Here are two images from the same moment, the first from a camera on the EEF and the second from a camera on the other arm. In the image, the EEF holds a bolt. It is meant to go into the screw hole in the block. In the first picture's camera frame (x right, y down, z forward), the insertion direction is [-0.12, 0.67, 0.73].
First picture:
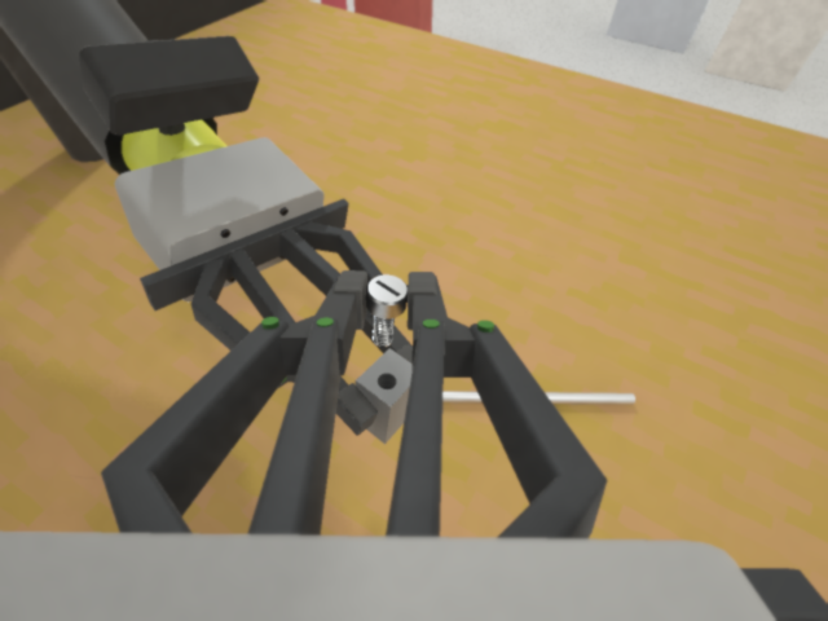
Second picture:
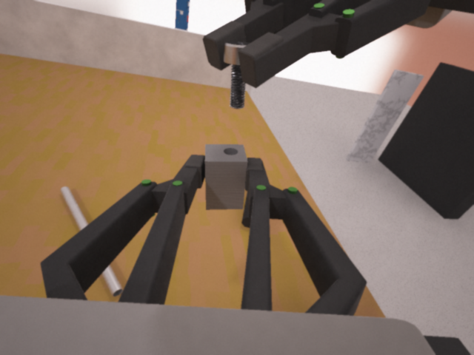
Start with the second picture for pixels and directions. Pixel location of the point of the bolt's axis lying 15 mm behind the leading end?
[238, 76]
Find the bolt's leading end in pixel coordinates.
[236, 106]
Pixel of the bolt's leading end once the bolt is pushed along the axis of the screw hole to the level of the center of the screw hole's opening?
[234, 154]
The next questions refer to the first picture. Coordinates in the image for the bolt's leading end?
[382, 339]
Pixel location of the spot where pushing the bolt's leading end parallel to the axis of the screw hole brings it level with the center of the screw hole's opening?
[378, 379]
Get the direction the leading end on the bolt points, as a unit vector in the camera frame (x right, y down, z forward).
[-0.12, 0.67, 0.73]
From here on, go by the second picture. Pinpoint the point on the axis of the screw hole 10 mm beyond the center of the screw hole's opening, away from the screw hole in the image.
[231, 136]
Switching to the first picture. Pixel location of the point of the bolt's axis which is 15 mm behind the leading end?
[385, 315]
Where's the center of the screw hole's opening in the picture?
[387, 381]
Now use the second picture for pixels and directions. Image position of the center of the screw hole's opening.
[230, 151]
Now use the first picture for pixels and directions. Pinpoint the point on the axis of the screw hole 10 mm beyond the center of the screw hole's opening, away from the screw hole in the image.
[388, 368]
